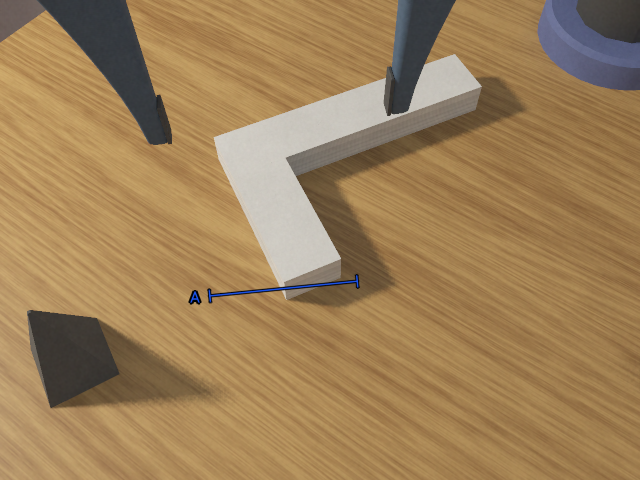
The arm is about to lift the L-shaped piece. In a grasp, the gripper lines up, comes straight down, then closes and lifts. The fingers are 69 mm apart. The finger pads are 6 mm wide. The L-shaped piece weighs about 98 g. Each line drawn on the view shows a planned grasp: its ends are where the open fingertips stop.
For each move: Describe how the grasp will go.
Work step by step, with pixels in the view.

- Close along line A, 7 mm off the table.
Open fingertips: (209, 295) and (357, 281)
Way in: clear.
The fingers overlap it by 11 mm from their tips.
They only catch its edge, so the first finger pushes it aside.
Answer: A finger catches its edge, and pushes it aside.
